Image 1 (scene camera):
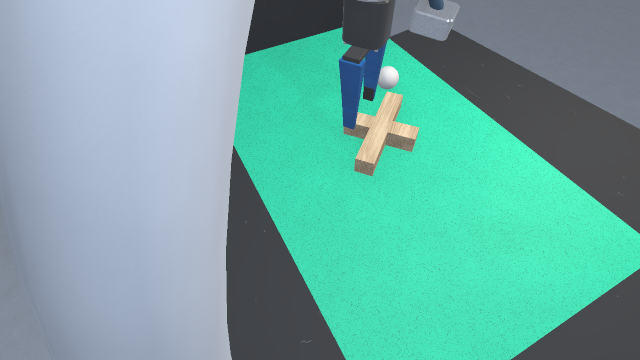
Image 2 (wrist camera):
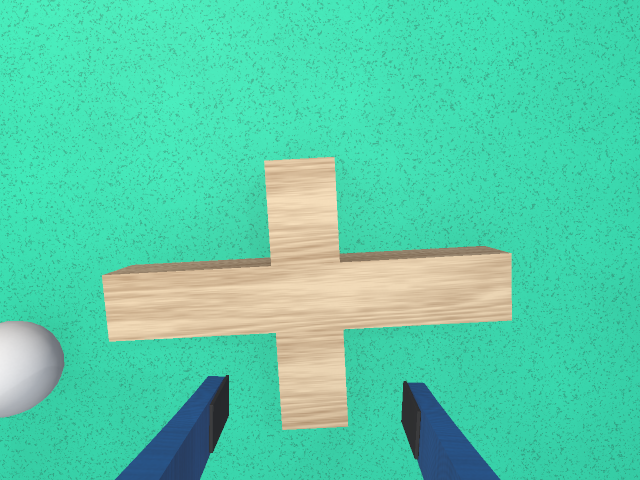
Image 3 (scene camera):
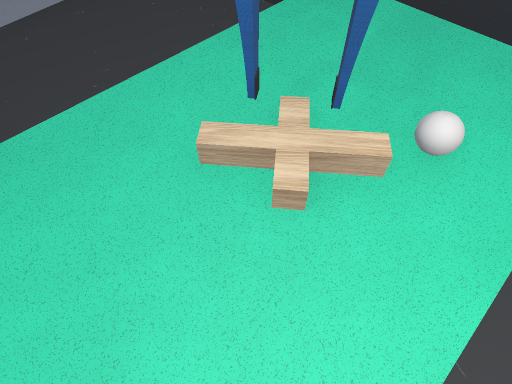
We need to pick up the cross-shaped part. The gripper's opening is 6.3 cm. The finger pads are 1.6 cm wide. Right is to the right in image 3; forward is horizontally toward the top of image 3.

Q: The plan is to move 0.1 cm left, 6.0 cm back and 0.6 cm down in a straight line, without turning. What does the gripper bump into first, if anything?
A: Nothing
